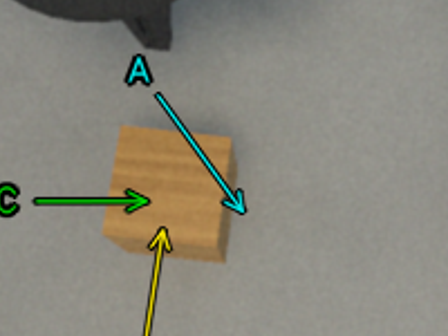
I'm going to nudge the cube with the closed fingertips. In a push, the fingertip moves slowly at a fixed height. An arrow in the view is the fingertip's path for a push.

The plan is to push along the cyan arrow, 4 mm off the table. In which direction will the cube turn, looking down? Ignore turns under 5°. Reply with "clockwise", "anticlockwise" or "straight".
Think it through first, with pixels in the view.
The push goes from (157, 95) to (242, 211).
In the view, it goes mostly down.
The center of mass is at (176, 198). Projected to the push's height, it's at (181, 207).
The push's line passes right of the center of mass.
Pushing down, right of the center of mass, turns it clockwise.
Answer: clockwise
